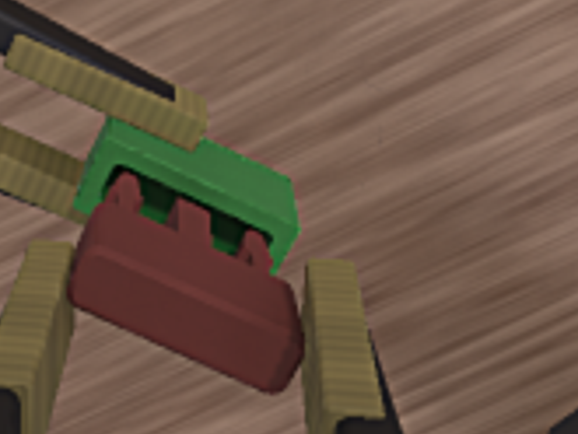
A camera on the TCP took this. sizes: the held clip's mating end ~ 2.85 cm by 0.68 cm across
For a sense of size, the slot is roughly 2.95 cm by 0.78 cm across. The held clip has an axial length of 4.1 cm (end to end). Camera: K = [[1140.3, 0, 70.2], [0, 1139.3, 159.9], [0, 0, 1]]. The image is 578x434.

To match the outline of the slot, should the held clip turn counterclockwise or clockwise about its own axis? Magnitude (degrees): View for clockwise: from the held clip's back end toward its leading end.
0°
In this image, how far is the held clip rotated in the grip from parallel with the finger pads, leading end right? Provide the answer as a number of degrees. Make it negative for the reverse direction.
-3
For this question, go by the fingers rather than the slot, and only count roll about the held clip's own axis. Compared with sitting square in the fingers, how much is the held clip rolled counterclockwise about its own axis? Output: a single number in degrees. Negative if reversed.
-23
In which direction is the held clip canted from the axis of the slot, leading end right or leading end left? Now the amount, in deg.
left, 1°
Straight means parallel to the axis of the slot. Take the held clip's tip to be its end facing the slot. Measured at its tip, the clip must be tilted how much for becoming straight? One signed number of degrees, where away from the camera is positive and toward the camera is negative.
-3°
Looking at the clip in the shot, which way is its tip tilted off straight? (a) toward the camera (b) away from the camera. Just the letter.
b
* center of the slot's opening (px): (185, 217)
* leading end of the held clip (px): (184, 221)
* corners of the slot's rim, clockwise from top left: (115, 160), (276, 235), (254, 273), (95, 200)
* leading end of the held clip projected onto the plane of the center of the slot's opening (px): (184, 217)
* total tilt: 3°
